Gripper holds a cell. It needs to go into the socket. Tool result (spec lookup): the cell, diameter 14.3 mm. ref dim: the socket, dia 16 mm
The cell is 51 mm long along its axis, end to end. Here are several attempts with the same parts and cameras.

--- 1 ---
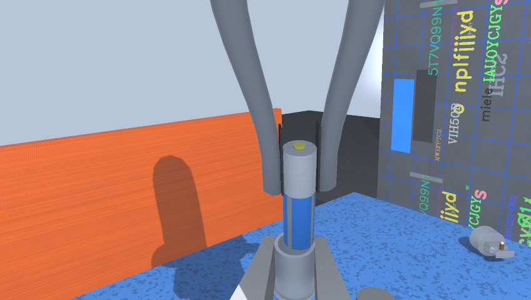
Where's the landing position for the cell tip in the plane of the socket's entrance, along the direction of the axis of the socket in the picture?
(298, 243)
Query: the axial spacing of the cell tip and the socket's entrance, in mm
2

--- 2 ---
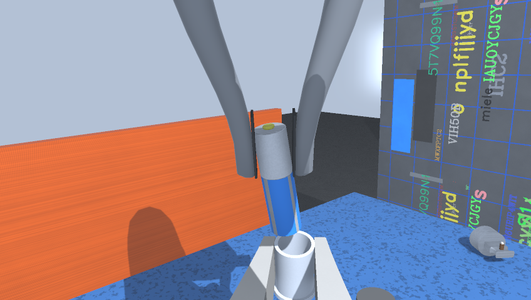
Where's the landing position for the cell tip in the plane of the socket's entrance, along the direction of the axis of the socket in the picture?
(286, 243)
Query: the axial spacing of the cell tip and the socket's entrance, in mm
10

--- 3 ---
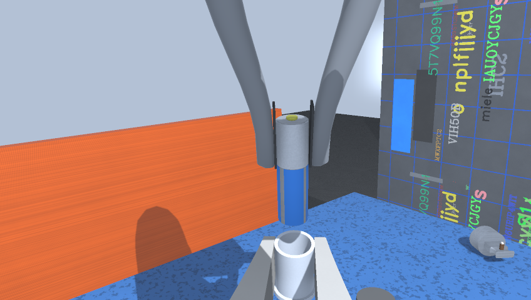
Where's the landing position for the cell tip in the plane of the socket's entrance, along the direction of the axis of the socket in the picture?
(293, 234)
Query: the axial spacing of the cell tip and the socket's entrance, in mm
10

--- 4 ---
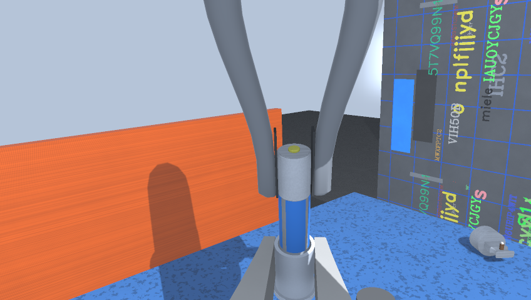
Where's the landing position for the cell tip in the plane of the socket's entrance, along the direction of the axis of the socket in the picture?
(294, 243)
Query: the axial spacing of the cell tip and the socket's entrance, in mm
0

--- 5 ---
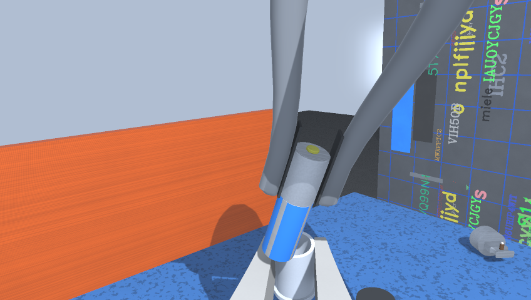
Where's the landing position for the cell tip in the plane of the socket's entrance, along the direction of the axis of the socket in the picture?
(278, 266)
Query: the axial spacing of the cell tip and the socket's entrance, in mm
10

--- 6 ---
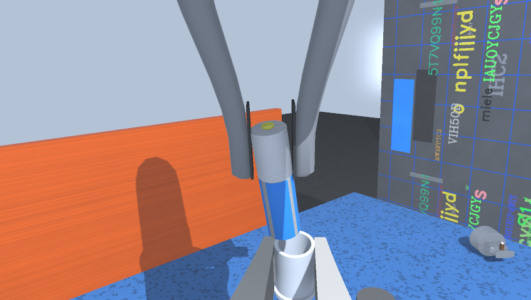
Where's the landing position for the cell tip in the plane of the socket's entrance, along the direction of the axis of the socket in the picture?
(284, 254)
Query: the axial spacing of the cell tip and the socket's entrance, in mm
15

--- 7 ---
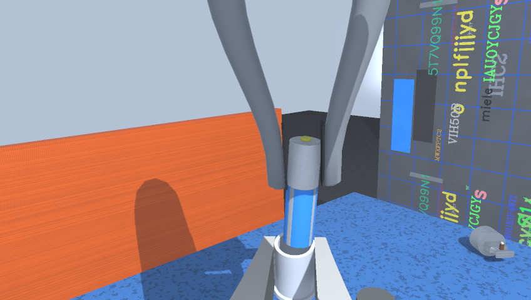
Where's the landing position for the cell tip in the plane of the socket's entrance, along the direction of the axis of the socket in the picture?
(297, 242)
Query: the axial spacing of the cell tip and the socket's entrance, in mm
1

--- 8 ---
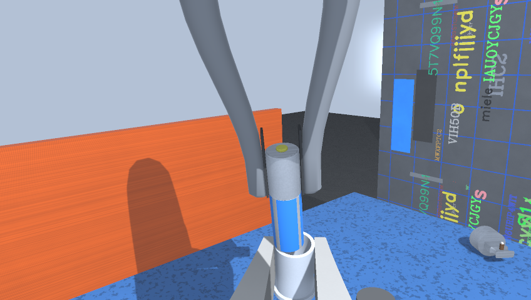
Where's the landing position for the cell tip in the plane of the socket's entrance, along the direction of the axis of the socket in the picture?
(288, 243)
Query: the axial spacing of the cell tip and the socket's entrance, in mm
1
